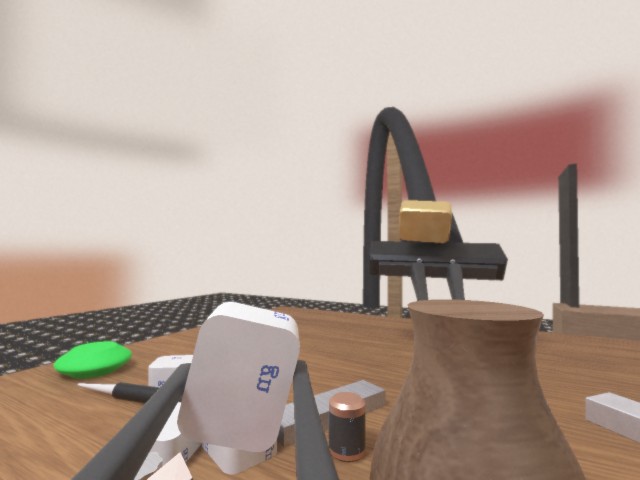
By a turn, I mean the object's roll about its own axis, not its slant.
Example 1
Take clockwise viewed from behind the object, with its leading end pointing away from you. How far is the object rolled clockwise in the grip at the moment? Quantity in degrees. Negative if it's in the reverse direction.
14
